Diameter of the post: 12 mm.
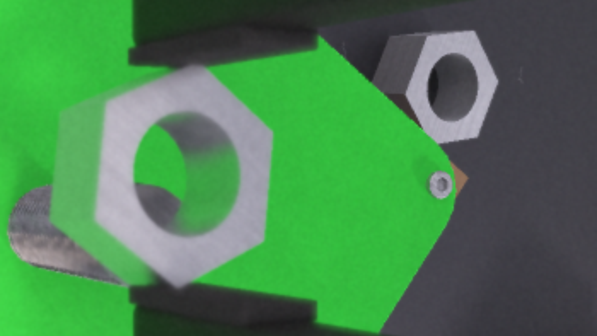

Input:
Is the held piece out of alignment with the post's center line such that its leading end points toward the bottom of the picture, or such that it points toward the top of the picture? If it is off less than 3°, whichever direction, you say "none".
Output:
none
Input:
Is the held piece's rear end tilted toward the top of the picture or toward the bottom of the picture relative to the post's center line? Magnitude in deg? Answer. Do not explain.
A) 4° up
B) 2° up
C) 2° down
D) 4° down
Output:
B
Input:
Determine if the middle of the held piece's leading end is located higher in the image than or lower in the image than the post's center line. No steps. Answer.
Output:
Higher
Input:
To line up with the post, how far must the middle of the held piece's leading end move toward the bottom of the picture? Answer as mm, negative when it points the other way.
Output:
6.2
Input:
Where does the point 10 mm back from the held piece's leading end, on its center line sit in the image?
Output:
[187, 174]
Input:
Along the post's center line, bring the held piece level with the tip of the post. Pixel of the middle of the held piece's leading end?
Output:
[120, 178]
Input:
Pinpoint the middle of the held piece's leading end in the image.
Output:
[136, 178]
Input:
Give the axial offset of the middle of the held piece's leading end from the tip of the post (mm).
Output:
4.8
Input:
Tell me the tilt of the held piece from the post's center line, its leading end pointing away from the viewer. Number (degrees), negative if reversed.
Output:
-9
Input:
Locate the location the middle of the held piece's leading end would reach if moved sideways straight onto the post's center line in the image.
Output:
[161, 238]
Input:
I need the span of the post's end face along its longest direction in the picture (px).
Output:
105
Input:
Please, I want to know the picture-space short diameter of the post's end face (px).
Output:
97
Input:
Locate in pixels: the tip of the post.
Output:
[145, 236]
